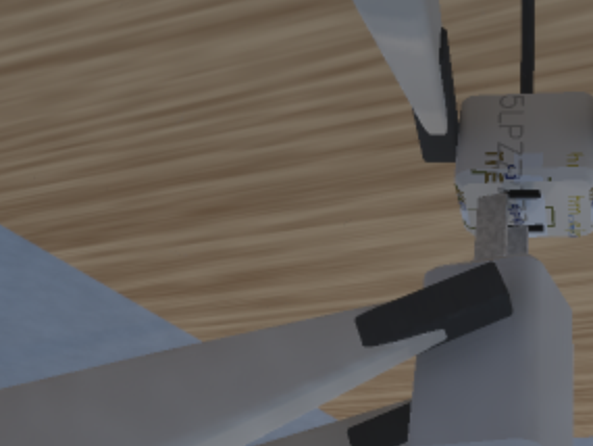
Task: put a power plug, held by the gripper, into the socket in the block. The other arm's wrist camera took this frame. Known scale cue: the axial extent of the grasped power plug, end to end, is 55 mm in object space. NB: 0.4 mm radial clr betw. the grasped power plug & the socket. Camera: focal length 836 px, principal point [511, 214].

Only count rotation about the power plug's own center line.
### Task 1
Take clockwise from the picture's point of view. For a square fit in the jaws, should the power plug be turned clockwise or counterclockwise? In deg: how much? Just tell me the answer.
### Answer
13° clockwise
